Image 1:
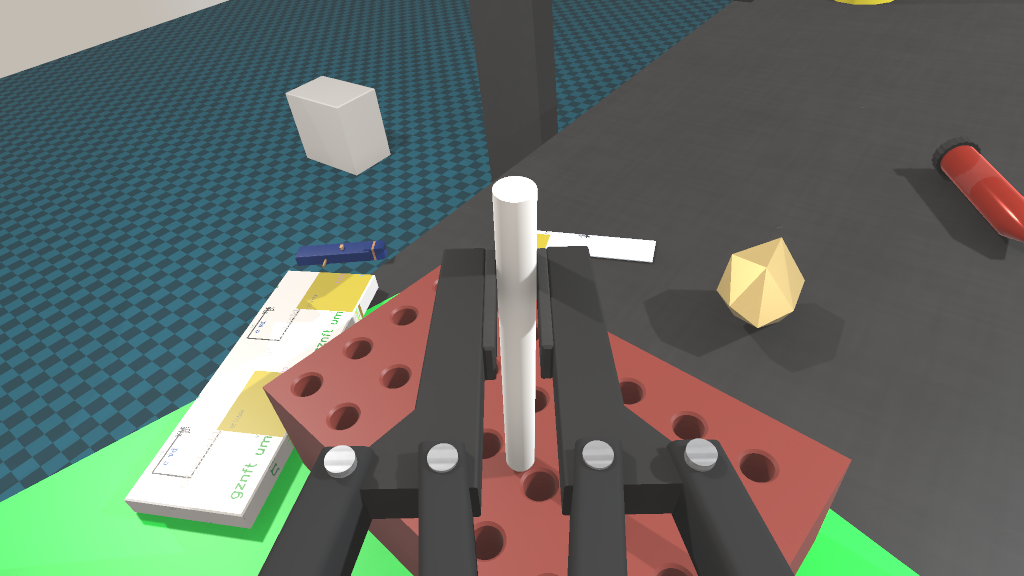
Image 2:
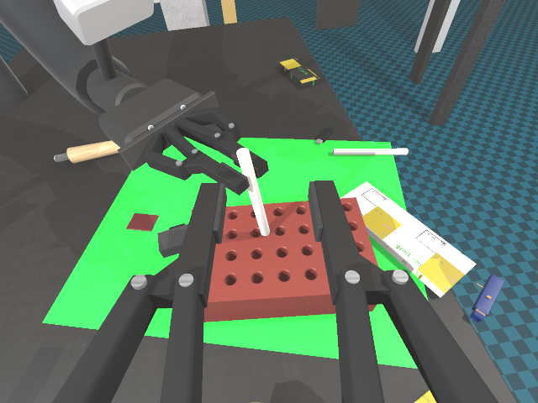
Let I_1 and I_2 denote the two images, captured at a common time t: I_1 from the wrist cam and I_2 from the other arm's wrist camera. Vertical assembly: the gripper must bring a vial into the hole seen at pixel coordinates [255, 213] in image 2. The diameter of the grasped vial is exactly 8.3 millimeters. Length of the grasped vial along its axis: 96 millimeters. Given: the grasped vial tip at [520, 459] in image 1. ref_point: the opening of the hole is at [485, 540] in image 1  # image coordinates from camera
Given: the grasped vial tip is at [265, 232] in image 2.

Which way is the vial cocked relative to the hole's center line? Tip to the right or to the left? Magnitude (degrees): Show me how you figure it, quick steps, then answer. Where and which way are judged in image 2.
Tip at [265, 232]
50 mm back along its center line: [255, 197]
If it were straight, that would be at [261, 196]
The difference has a component of 6.4 px to the left
At about 1.31 px/mm, that's 6.4 / 1.31 = 4.9 mm
Its rear end leans asin(4.9 / 50) = 6° that way, so its tip points to the right
Answer: right, 6 degrees
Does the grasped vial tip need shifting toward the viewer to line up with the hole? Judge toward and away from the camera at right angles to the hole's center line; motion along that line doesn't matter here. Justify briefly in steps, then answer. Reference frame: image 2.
Image 2: tip at [265, 232], hole at [255, 213]
Image 1: tip at [520, 459], hole at [485, 540]
Let g be the gap along the axis, d the offset away from image 2's camera, and s the offset to the right in image 2
s ≈ 7.3 mm
In image 2 it looks -18.5 mm out along the axis: 0.61 g + 0.79 d - 0.02 s = -18.5
In image 1 it looks 18.4 mm out along the axis: 0.47 g - 0.52 d + 0.71 s = 18.4
Solving: g = 1.3 mm, d = -24.2 mm
Answer: no
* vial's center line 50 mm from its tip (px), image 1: [518, 349]
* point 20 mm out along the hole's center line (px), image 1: [475, 500]
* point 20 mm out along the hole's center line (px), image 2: [253, 199]
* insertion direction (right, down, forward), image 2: [0.06, 0.64, 0.77]
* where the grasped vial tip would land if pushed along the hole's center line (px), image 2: [265, 233]
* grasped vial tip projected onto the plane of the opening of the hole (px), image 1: [520, 462]
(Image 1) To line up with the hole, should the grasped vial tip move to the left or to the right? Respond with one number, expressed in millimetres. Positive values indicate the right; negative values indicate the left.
-13.6
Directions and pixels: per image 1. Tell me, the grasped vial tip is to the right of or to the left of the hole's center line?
right
